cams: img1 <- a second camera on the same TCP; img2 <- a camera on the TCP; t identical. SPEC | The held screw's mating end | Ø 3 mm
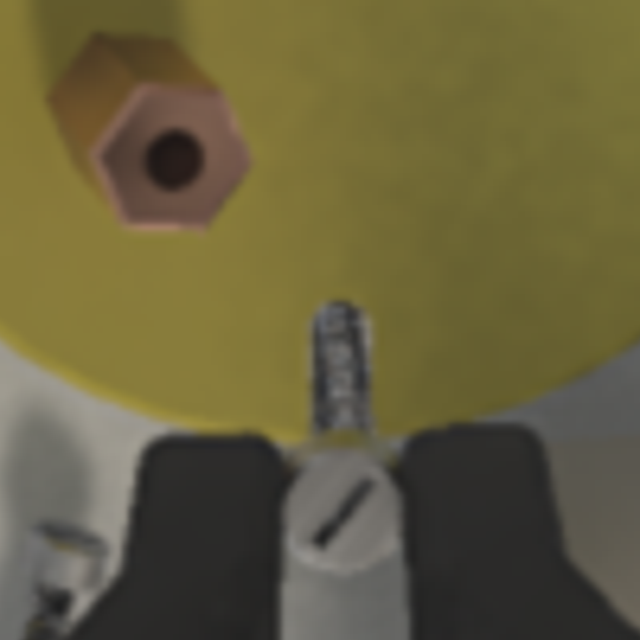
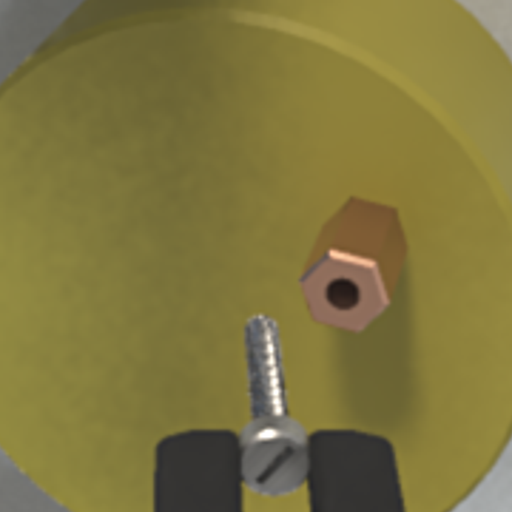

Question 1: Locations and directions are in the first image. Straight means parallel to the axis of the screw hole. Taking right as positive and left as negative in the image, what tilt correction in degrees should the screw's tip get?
-15°

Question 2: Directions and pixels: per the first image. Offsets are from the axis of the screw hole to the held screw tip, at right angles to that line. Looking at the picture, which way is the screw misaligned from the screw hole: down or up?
Down

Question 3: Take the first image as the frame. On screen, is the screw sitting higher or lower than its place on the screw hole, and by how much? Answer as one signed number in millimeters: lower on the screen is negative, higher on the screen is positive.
-4.5 mm

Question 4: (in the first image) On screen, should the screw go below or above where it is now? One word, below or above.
above

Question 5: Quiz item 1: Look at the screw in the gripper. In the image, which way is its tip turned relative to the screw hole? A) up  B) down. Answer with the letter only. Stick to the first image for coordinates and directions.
A

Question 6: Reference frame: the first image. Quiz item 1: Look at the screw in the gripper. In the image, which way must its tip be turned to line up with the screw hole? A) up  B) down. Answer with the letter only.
B

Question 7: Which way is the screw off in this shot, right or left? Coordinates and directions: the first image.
It's off to the right.

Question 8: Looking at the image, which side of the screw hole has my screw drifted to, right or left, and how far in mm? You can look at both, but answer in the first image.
Right, 4.5 mm
